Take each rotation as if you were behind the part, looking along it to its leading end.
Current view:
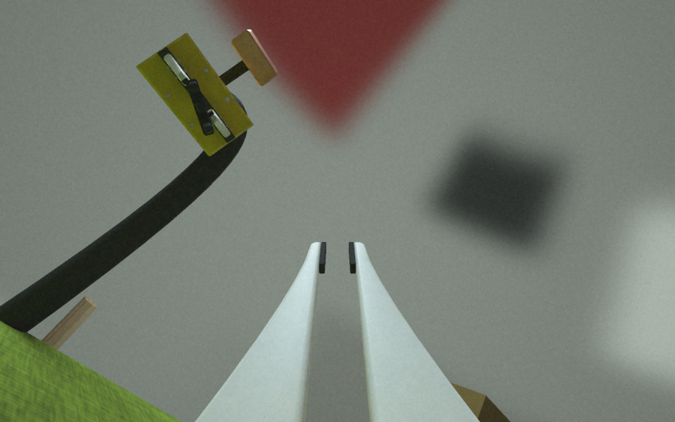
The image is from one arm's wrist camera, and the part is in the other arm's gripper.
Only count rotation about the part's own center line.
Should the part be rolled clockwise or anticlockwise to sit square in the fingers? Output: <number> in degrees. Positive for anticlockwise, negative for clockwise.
-20
